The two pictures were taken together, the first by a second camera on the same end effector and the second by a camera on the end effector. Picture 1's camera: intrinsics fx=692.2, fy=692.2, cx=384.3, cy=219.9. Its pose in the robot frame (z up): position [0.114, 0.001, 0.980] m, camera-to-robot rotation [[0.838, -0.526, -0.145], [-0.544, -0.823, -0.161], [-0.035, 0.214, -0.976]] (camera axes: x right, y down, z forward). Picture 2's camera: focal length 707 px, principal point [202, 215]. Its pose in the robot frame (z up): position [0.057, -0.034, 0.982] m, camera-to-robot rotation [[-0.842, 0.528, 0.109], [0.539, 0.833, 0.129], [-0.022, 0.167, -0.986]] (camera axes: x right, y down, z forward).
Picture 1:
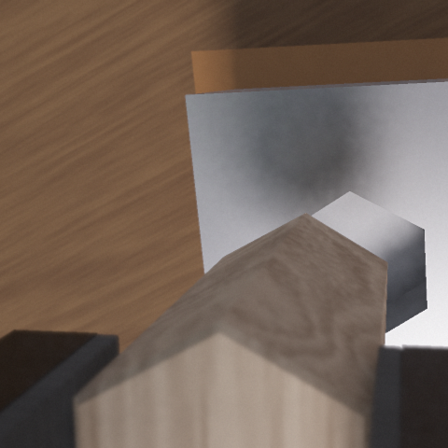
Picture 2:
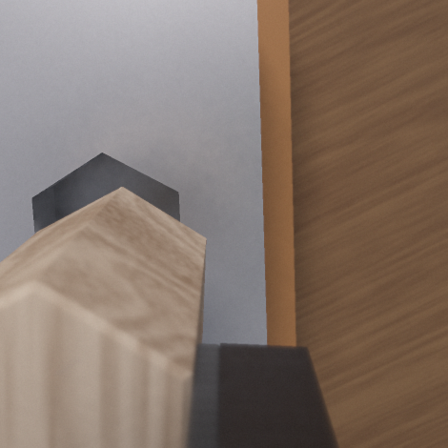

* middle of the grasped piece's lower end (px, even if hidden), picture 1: [305, 303]
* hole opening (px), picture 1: [354, 272]
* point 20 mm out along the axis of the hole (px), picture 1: [344, 309]
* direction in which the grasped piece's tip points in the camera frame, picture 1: [0.03, -0.19, 0.98]
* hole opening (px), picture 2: [107, 236]
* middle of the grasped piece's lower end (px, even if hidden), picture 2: [121, 280]
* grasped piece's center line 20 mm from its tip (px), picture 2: [97, 328]
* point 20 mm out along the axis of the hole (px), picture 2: [87, 263]
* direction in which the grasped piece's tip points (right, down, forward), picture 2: [0.03, -0.19, 0.98]
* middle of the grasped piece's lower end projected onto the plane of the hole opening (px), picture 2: [139, 247]
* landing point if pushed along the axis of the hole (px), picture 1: [324, 262]
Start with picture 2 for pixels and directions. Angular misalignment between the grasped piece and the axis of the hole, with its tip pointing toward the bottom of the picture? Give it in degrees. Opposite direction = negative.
-1
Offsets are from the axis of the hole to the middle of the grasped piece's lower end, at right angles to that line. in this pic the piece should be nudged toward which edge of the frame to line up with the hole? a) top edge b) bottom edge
a
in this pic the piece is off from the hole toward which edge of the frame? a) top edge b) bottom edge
b
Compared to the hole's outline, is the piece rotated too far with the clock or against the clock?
with
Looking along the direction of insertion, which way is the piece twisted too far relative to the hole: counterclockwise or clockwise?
clockwise
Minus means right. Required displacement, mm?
5 mm
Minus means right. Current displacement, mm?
-5 mm
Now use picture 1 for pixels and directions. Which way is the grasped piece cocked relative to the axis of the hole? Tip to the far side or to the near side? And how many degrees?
1 degree to the far side
